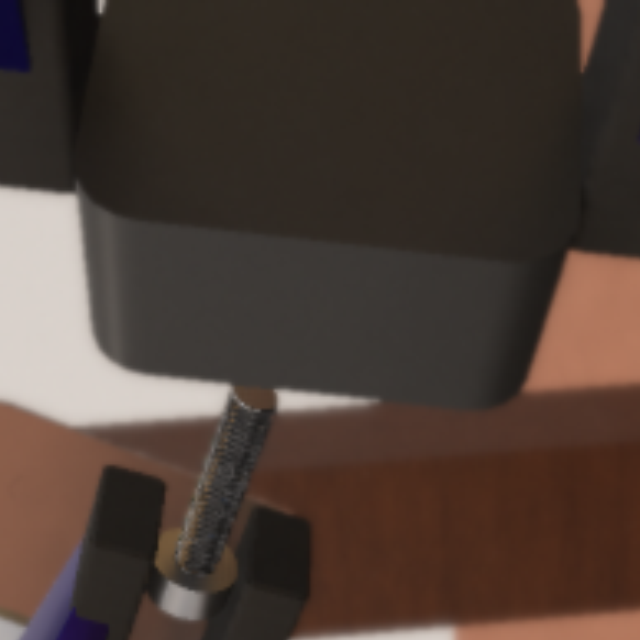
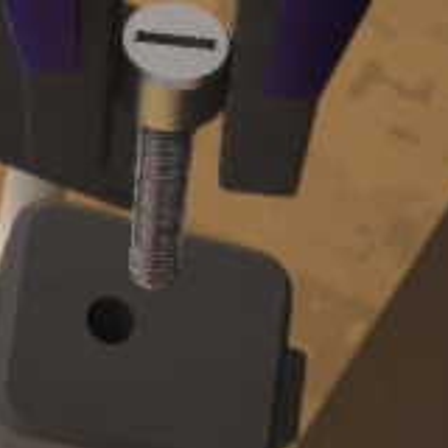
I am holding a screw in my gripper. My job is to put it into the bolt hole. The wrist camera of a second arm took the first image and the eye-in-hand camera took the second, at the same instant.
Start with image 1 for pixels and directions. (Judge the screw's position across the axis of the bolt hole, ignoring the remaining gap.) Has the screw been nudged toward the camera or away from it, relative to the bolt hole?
Away from it

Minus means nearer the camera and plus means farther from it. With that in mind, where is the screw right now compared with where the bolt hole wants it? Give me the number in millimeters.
+1.5 mm

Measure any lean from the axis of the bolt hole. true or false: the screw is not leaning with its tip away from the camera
false

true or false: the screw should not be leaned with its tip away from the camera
true

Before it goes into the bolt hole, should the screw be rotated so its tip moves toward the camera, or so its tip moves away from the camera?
It should be rotated so its tip moves toward the camera.

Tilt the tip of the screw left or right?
Left

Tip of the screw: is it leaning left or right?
Right.
